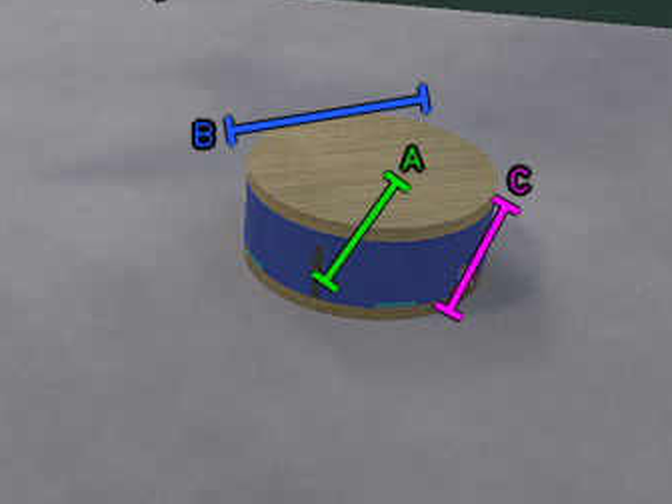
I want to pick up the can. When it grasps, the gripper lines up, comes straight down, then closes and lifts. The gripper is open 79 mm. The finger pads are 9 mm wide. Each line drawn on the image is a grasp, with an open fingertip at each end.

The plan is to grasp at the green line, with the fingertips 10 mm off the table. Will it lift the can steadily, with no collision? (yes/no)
no
